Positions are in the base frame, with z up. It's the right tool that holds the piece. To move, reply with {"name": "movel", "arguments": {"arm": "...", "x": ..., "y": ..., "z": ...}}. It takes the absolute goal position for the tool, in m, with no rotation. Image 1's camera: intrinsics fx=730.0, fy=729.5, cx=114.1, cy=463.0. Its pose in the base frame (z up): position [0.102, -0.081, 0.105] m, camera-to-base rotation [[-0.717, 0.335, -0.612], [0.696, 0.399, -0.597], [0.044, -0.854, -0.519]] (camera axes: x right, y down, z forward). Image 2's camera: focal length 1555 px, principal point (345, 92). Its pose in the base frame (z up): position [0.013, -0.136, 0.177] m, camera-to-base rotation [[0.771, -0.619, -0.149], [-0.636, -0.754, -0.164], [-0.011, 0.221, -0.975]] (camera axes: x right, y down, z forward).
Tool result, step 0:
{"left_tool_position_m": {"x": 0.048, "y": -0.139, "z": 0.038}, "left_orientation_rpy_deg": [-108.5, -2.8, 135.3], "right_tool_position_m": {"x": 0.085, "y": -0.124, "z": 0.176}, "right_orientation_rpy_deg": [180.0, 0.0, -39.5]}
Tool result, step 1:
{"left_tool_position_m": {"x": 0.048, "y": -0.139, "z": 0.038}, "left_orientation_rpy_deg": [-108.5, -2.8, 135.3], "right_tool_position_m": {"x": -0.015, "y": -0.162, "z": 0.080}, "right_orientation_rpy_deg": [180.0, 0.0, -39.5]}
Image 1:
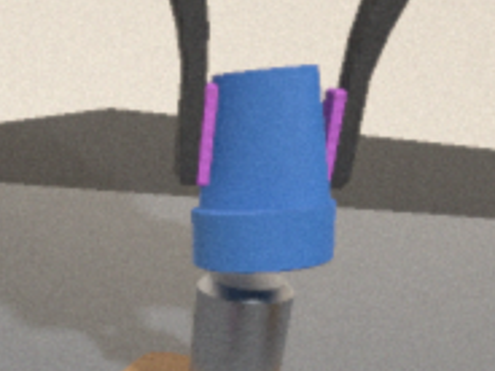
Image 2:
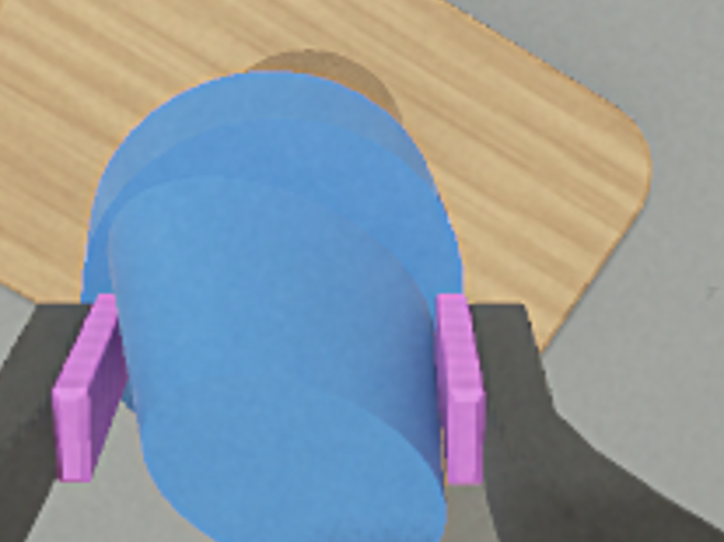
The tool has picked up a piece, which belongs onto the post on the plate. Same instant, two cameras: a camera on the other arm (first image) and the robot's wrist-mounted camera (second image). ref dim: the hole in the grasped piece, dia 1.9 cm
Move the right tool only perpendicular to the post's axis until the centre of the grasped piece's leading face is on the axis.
{"name": "movel", "arguments": {"arm": "right", "x": -0.015, "y": -0.165, "z": 0.080}}
